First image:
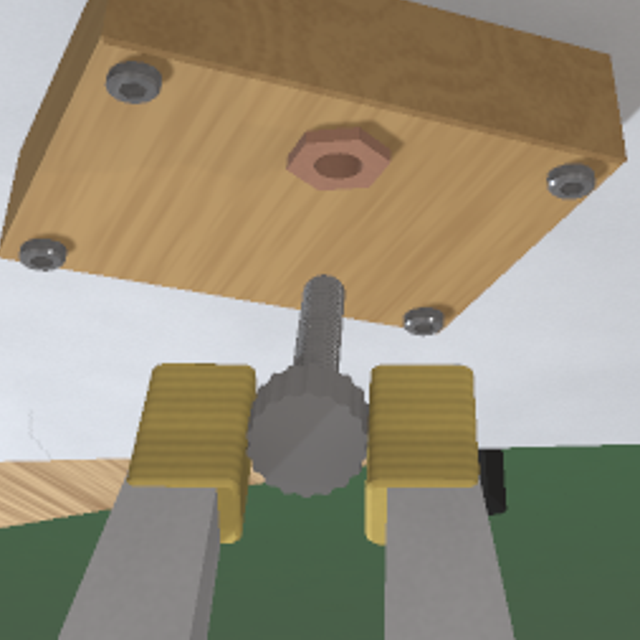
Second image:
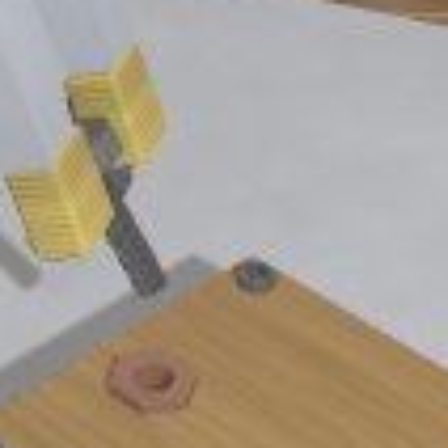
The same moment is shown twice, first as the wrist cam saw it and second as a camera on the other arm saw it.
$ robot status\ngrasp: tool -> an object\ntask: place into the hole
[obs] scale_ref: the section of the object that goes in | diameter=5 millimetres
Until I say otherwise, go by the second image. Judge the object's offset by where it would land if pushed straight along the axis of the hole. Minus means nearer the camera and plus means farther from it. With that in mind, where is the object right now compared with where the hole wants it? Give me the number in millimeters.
-1 mm
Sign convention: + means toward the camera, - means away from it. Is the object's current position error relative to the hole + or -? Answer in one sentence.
The error is +.
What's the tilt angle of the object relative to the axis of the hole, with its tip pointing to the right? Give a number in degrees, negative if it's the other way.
30
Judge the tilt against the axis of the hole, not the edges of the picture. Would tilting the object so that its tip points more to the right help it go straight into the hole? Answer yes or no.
no
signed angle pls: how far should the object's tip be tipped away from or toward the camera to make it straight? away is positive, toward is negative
+8°
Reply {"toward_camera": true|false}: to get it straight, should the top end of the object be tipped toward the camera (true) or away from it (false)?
{"toward_camera": true}
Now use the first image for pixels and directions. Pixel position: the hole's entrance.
[338, 166]
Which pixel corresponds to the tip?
[324, 292]
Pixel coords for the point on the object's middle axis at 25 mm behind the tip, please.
[307, 442]
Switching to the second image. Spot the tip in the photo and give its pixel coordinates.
[153, 288]
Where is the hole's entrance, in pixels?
[153, 377]
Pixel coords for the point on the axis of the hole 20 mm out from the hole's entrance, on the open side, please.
[160, 264]
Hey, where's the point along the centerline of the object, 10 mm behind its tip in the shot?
[121, 230]
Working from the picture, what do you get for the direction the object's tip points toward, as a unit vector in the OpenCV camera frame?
[0.47, 0.85, 0.24]
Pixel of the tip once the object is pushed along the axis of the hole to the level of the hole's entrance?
[147, 382]
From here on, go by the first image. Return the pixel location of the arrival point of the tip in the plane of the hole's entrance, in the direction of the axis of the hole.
[327, 164]
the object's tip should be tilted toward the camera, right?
yes
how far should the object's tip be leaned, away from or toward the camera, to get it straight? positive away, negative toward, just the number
-31°
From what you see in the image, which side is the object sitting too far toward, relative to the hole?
The left
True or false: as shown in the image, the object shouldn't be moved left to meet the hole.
True
